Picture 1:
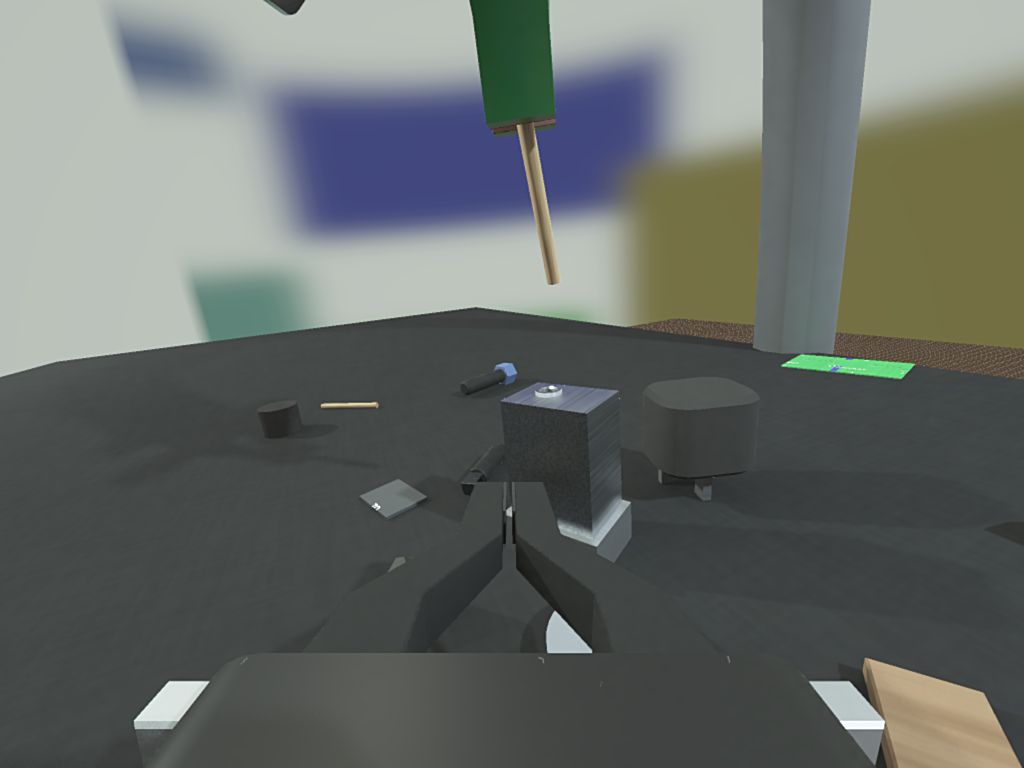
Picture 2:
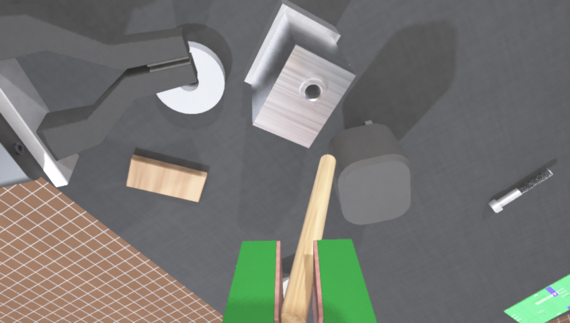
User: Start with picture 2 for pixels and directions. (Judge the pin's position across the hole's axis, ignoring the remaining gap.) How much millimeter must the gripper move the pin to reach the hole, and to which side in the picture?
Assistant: 2.5 mm to the right
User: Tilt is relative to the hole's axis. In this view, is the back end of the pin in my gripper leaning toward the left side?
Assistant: Yes
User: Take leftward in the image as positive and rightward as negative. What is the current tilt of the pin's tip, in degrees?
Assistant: -14°
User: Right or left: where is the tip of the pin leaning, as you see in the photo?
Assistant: right
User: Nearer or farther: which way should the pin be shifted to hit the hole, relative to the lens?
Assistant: Nearer
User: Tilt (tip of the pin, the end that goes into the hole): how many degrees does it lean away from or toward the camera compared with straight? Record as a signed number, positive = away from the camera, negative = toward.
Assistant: 11°
